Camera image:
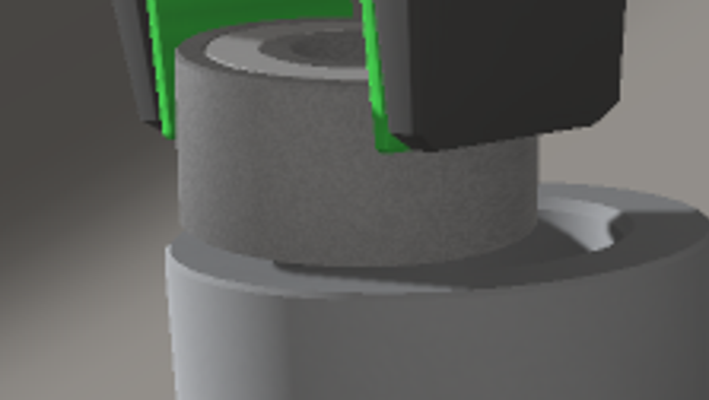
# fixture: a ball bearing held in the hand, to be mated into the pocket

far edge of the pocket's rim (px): (436, 197)
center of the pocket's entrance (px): (441, 230)
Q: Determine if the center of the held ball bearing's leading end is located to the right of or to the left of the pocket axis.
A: left
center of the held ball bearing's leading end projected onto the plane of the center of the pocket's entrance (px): (361, 233)
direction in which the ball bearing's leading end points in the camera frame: [-0.03, 0.95, 0.32]
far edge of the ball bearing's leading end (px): (361, 171)
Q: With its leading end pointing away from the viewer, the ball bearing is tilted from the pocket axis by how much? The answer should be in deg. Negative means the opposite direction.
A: 5
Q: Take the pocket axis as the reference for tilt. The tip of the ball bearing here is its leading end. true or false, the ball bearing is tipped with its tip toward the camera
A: false
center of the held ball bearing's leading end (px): (359, 215)
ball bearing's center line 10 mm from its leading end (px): (359, 83)
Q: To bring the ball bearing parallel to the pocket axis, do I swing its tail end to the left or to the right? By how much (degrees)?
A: 3° left
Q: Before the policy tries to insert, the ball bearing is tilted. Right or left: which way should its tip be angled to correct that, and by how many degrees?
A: Right, 3 degrees
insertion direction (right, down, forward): [0.03, 0.97, 0.25]
